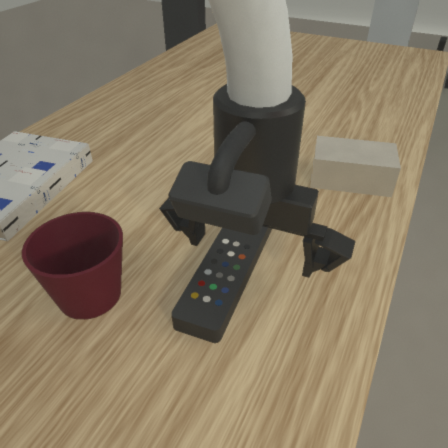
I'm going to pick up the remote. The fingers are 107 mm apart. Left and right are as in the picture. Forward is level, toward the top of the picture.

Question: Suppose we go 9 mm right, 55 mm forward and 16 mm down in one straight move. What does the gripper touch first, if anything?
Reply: Nothing
